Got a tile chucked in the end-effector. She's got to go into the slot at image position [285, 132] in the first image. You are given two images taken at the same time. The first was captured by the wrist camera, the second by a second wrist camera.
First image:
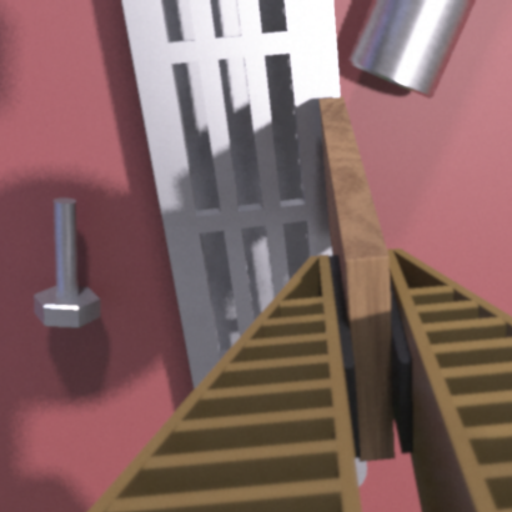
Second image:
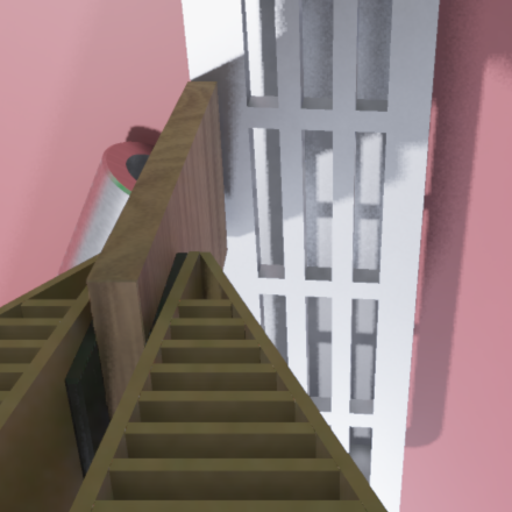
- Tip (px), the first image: (336, 170)
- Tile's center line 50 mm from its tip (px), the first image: (351, 256)
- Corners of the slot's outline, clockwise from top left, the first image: (263, 54), (290, 52), (305, 204), (280, 206)
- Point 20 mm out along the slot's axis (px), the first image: (291, 146)
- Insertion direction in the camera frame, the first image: [-0.13, -0.39, 0.91]
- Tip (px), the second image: (208, 170)
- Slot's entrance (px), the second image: (267, 208)
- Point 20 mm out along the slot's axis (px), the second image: (254, 256)
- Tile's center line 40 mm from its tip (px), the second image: (183, 249)
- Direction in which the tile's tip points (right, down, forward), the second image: [0.00, -0.52, 0.85]
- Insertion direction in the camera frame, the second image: [0.09, -0.62, 0.78]
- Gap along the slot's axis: 2.8 mm
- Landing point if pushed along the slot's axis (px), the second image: (211, 164)
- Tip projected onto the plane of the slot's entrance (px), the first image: (334, 168)
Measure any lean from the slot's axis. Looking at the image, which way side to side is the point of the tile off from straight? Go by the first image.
Right
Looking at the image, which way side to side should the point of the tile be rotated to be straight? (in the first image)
Left
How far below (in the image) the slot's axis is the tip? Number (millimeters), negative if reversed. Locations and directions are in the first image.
+9.6
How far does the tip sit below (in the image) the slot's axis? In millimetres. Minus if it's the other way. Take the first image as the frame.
+9.6
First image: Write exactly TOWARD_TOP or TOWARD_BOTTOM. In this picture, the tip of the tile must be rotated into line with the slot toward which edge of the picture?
TOWARD_BOTTOM
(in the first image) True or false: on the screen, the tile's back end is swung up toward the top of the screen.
False
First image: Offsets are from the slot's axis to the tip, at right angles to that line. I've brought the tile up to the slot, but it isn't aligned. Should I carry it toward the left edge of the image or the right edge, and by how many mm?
The left edge, 13.0 mm
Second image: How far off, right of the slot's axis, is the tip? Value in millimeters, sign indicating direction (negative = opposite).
-15.1
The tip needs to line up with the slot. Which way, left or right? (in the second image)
Right
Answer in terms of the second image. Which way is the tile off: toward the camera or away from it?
Toward the camera, 5.9 mm.
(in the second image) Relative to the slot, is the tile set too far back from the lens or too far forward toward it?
Too far forward toward the lens, 5.9 mm.
